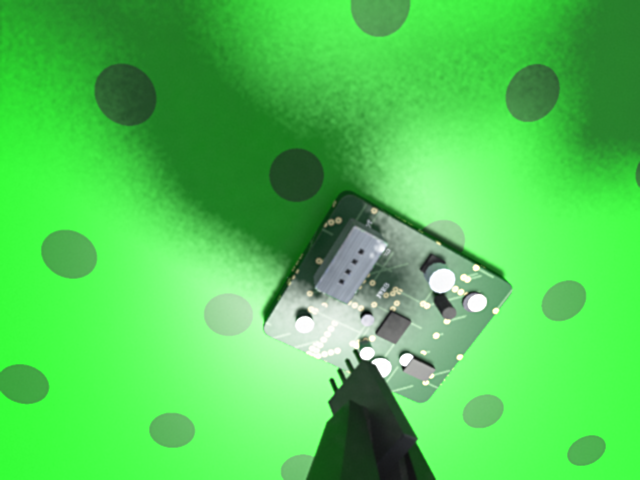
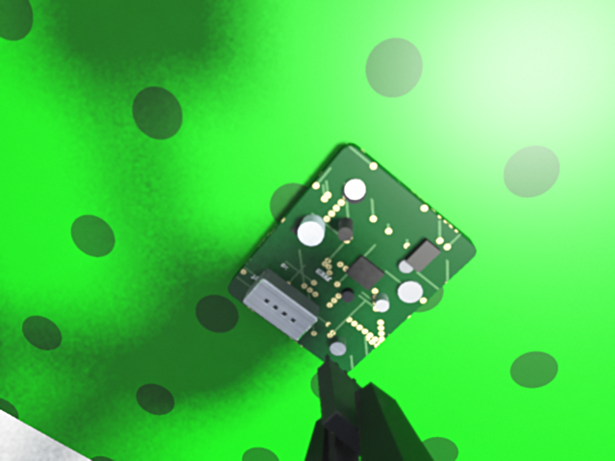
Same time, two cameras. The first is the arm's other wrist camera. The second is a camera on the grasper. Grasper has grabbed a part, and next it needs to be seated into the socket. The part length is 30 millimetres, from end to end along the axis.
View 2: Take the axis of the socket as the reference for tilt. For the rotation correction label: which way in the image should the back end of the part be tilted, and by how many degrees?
Left, 5.8°
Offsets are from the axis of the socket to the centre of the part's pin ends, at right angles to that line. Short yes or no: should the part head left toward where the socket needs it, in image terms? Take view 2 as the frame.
Yes
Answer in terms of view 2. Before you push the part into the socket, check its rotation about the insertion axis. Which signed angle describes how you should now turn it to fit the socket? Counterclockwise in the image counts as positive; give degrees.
+5.6°
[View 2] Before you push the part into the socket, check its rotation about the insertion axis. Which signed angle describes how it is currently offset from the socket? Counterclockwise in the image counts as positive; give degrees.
-5.6°
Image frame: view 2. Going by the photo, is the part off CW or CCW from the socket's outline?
It's off 5.6° CW.
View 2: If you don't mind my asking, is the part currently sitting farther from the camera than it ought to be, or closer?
farther
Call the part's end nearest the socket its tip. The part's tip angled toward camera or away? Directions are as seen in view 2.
away
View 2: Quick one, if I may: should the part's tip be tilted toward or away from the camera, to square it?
Toward
